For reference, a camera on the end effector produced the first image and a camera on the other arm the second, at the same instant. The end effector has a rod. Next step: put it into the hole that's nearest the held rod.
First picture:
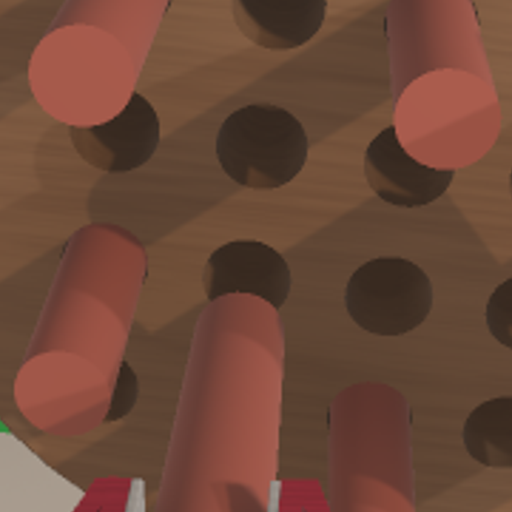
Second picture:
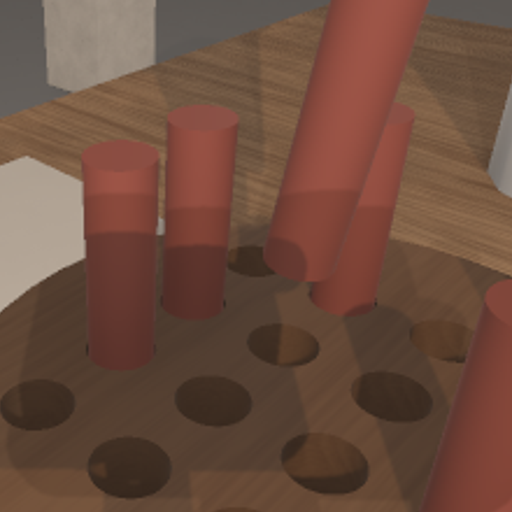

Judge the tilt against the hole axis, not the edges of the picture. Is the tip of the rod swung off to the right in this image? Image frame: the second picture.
No.
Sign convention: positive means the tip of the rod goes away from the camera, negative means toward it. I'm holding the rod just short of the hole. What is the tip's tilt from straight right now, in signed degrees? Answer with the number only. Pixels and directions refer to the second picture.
3.9
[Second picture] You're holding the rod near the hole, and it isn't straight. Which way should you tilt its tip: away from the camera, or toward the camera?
toward
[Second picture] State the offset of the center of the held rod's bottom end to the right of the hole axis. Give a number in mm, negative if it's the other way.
0.7
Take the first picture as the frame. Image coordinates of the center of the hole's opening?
[246, 280]
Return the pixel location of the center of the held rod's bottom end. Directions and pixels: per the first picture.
[239, 335]
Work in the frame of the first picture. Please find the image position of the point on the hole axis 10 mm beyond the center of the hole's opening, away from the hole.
[243, 306]
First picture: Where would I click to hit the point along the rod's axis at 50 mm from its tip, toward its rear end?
[221, 467]
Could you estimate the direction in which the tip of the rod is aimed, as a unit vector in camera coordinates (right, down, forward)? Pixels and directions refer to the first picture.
[-0.02, -0.28, 0.96]
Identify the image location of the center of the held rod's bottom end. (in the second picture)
[298, 259]
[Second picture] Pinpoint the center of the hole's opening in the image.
[283, 344]
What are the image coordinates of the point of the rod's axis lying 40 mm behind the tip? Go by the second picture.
[358, 65]
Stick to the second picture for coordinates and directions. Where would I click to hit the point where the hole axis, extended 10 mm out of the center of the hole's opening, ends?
[288, 305]
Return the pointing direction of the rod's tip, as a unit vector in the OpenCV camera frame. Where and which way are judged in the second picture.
[-0.06, 0.76, 0.64]
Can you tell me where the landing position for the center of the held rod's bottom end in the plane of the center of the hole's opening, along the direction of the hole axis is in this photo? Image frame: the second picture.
[286, 346]
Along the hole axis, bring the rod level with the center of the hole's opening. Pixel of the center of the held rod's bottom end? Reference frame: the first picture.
[247, 275]
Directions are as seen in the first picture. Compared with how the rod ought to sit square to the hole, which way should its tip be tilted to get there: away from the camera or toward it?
Toward it
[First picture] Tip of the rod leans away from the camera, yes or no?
Yes
